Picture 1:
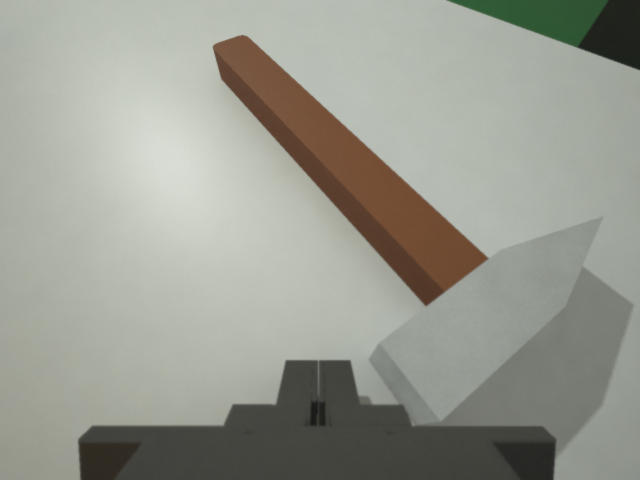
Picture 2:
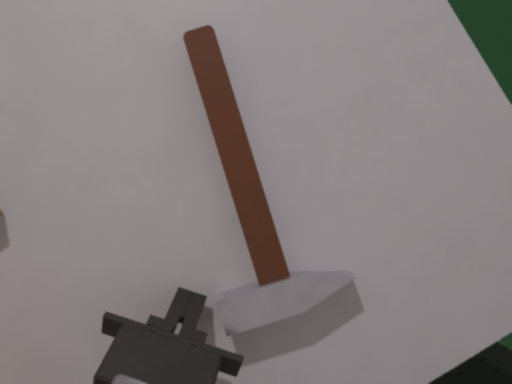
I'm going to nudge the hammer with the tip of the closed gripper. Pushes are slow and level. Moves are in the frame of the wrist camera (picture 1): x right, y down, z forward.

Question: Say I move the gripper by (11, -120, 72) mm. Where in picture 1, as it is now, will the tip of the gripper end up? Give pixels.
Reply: (335, 135)

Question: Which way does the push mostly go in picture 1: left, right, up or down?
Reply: up

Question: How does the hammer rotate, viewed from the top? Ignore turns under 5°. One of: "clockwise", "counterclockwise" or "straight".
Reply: clockwise

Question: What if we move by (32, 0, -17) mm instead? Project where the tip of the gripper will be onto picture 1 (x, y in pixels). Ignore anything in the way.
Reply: (405, 389)

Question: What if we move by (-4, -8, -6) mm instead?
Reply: (306, 356)

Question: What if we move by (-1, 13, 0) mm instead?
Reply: (315, 401)

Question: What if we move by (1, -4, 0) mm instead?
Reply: (319, 360)
